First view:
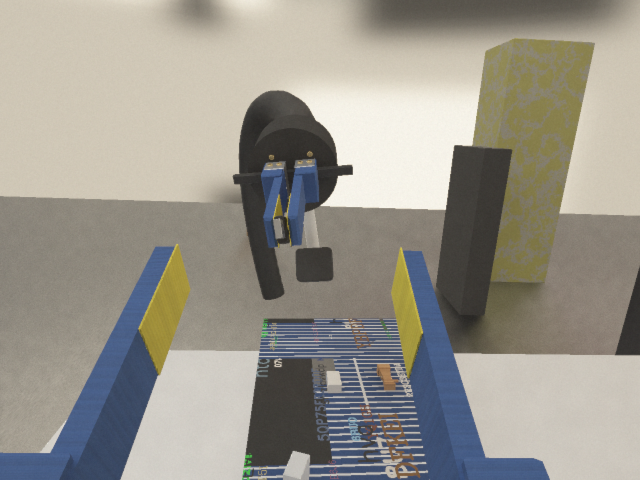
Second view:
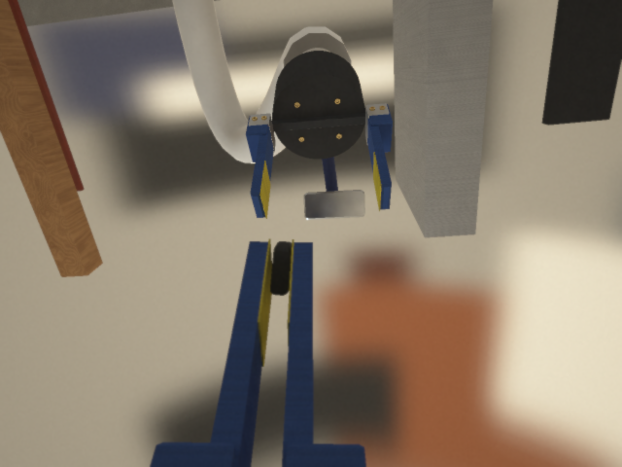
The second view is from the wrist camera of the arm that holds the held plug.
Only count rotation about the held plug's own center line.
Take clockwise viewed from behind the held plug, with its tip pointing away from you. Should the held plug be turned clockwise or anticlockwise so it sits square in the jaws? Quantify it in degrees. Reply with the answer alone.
4.6° anticlockwise
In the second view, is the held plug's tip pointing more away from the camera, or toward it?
away
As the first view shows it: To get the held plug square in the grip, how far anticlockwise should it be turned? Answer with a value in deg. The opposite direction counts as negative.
-4.6
